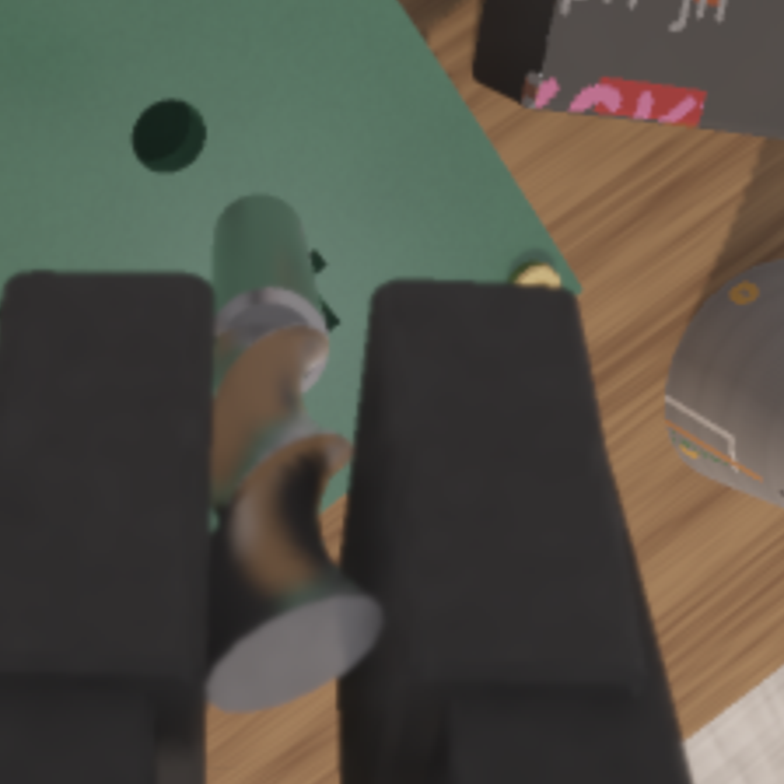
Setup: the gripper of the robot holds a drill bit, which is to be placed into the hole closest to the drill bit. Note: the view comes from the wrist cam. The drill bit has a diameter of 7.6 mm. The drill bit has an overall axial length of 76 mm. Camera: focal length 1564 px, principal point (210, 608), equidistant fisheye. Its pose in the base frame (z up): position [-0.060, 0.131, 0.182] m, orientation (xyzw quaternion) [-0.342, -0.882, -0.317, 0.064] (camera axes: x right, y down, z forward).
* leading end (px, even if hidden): (258, 237)
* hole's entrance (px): (169, 136)
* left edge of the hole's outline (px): (131, 140)
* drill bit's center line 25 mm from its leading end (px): (265, 312)
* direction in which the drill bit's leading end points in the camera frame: [0.01, -0.43, 0.90]
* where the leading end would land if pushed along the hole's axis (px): (145, 138)
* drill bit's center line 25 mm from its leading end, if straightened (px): (386, 350)
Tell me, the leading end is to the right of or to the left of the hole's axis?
left
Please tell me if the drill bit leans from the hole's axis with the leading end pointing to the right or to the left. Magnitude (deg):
20° right
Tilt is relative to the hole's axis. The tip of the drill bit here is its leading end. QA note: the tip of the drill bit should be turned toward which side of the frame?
Left
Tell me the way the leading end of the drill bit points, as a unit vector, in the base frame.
[-0.19, 0.31, -0.93]
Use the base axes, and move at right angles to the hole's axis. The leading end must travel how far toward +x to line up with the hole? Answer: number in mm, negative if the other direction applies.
-2.0
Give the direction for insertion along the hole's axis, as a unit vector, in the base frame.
[0.00, 0.00, -1.00]
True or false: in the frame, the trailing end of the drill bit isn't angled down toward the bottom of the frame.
True
